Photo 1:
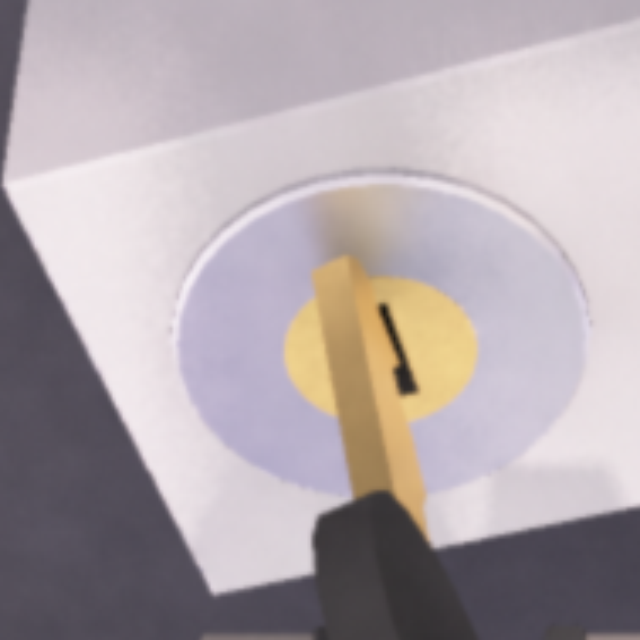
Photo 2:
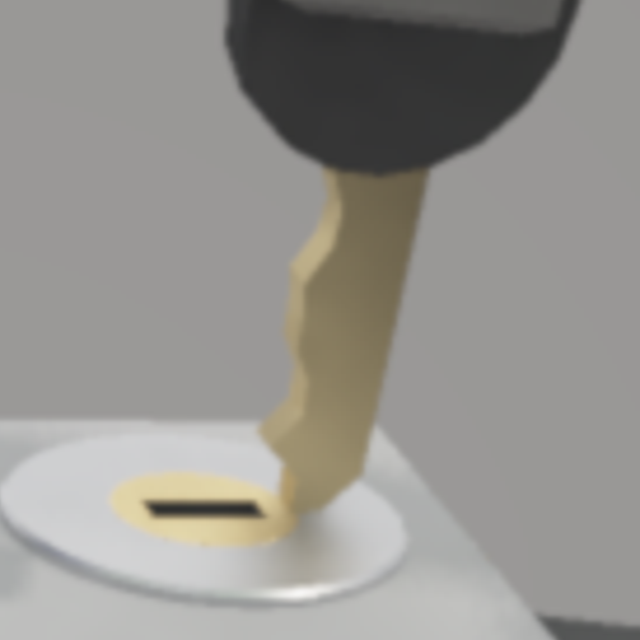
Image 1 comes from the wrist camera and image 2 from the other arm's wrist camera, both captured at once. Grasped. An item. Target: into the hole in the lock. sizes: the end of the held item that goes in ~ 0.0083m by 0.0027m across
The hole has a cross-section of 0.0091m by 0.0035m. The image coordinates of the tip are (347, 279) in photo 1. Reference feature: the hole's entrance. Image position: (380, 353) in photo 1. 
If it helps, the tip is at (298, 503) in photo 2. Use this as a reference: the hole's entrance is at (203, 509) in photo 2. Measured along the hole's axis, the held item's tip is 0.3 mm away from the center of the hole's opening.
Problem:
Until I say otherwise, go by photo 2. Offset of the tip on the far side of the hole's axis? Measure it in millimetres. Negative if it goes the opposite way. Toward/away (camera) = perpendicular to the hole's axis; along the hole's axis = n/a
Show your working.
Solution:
Photo 2: tip at (298, 503), hole at (203, 509)
Photo 1: tip at (347, 279), hole at (380, 353)
Let g be the gap along the axis, d the offset away from photo 2's camera, and s the offset to the right in photo 2
s ≈ 7.0 mm
In photo 2 it looks 1.3 mm out along the axis: 0.93 g + 0.37 d - 0.01 s = 1.3
In photo 1 it looks -2.3 mm across the axis (right is positive): -1.0 d + 0.06 s = -2.3
Solving: g = 0.4 mm, d = 2.7 mm
Answer: 2.7
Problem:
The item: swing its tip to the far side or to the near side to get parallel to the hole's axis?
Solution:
near side
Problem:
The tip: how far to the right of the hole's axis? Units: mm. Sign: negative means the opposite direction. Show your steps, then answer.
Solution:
Tip at (298, 503), hole at (203, 509)
Gap along the axis ≈ 0.3 mm
Pushed straight in, it lands at (298, 507)
Its miss has a component of 93.1 px right
Scale that way ≈ 13.28 px/mm
Offset = 93.1 / 13.28 = 7.0 mm
Answer: 7.0
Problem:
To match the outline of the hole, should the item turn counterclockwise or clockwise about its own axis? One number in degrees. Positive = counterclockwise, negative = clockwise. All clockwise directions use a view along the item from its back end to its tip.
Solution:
-7
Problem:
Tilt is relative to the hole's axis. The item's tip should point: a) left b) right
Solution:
b
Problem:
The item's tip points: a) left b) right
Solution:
a
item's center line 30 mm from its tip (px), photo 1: (407, 575)
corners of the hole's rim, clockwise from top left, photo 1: (340, 312), (386, 301), (420, 392), (375, 402)
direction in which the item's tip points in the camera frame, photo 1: [-0.13, -0.77, 0.62]
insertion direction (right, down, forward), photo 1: [0.00, -0.81, 0.59]
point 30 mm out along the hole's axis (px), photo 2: (254, 122)
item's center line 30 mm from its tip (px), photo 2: (375, 139)
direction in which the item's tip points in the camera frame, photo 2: [-0.12, 0.82, 0.56]
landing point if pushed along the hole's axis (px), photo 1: (347, 276)
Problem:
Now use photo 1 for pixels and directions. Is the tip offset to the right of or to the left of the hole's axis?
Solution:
left
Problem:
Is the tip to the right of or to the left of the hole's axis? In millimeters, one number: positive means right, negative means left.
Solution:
-2.4
